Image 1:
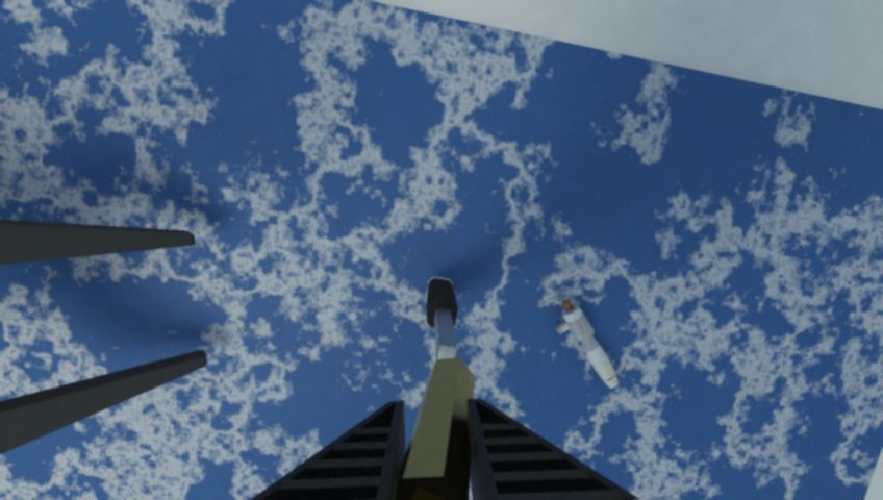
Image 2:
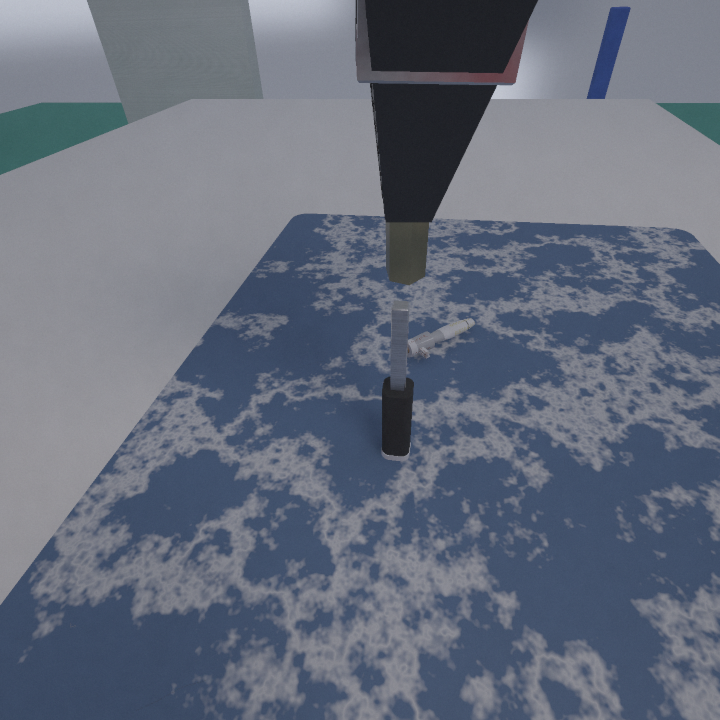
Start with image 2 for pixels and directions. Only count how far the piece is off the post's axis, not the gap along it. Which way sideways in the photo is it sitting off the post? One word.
right
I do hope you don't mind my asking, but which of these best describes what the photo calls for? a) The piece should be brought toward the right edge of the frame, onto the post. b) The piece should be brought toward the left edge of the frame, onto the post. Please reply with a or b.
b
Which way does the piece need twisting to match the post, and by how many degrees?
Counterclockwise, 13°
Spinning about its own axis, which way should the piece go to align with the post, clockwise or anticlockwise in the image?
It should go anticlockwise.
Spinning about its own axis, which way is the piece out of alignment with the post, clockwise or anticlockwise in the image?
It's out clockwise.
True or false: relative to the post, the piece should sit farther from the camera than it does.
False
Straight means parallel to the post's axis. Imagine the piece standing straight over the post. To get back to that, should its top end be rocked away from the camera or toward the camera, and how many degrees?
Away from the camera, 8 degrees.
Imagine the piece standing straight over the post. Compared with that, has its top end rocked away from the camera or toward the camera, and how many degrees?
Toward the camera, 8 degrees.
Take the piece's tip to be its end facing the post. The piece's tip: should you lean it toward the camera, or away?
toward
